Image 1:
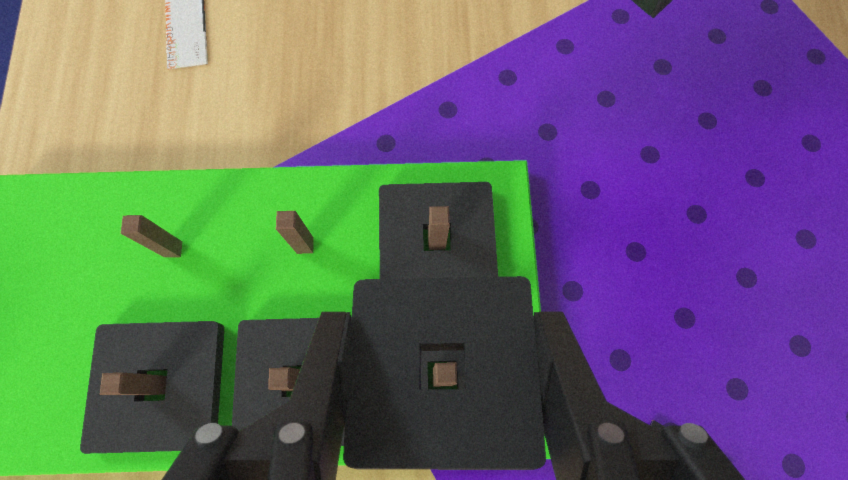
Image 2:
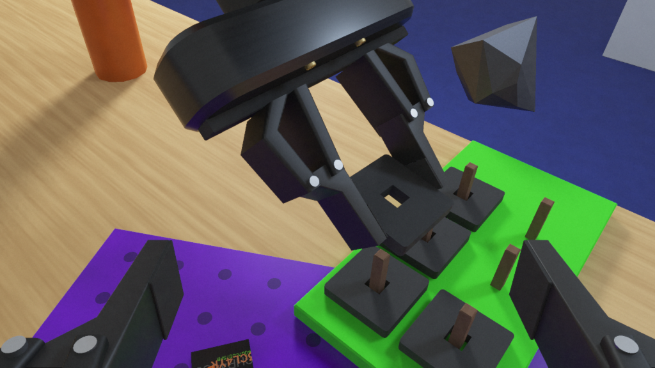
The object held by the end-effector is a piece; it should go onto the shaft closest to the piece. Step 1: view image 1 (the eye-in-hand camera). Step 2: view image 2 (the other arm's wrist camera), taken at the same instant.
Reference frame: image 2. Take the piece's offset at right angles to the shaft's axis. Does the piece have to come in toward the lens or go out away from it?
in

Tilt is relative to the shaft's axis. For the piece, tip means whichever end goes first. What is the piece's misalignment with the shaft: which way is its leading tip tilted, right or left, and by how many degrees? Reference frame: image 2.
Left, 10 degrees

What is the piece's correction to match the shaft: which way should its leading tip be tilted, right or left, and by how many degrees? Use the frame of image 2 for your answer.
Right, 10 degrees

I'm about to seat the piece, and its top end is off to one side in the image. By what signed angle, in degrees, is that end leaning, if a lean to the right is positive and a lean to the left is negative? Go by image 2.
10°

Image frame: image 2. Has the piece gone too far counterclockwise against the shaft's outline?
No
